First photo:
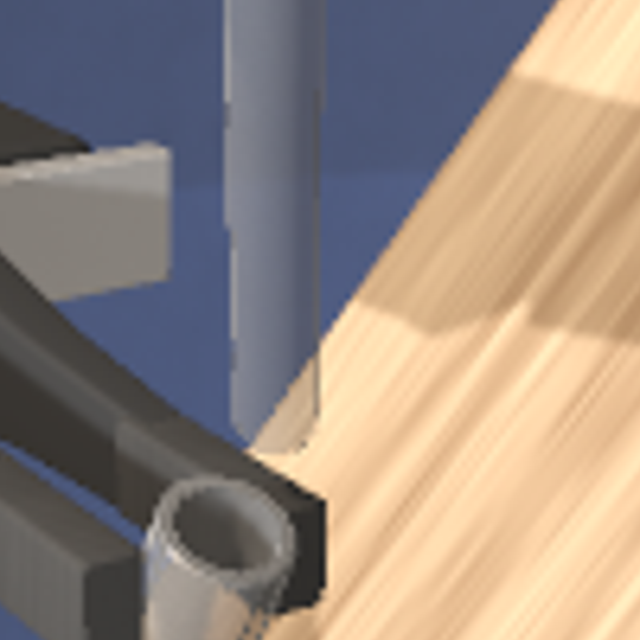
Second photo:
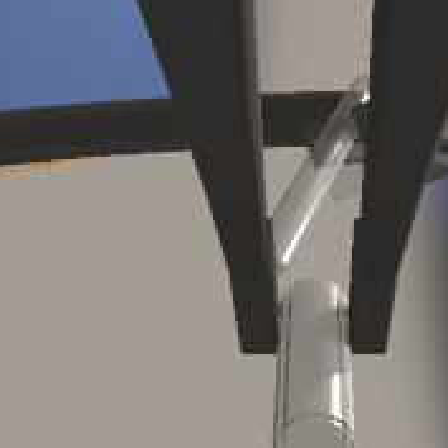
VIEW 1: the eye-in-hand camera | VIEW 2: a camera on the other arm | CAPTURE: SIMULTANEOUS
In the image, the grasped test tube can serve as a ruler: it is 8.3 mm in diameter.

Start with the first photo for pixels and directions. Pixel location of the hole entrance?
(228, 528)
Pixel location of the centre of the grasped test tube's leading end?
(276, 427)
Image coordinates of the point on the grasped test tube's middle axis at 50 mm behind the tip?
(273, 26)
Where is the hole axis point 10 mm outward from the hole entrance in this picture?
(255, 457)
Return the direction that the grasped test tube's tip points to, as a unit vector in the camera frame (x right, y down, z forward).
[-0.03, 0.74, 0.67]
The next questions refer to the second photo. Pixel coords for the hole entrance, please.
(313, 305)
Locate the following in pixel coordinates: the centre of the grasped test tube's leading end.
(266, 264)
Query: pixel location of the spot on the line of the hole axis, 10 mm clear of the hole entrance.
(313, 281)
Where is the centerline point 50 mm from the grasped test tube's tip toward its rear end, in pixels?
(327, 154)
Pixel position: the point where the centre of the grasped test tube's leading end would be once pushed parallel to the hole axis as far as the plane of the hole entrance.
(265, 271)
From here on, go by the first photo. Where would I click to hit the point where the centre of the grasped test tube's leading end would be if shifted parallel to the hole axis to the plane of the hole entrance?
(269, 446)
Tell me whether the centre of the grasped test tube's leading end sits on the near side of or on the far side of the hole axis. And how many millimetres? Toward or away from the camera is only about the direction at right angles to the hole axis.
Far side, 12.8 mm
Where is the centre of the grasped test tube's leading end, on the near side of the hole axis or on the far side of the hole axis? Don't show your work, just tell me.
Far side
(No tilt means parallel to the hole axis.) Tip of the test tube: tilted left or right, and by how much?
Right by 14°
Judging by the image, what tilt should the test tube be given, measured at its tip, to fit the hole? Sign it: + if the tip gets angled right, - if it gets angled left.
-14°
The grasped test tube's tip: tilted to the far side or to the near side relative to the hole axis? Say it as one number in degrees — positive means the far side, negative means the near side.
8
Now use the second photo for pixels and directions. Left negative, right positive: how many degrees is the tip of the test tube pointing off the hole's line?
-15°
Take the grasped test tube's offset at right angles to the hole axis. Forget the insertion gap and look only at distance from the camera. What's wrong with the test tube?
Too close to the camera.
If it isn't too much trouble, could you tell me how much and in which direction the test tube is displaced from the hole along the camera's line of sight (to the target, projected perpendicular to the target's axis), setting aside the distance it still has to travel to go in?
7.8 mm toward the camera
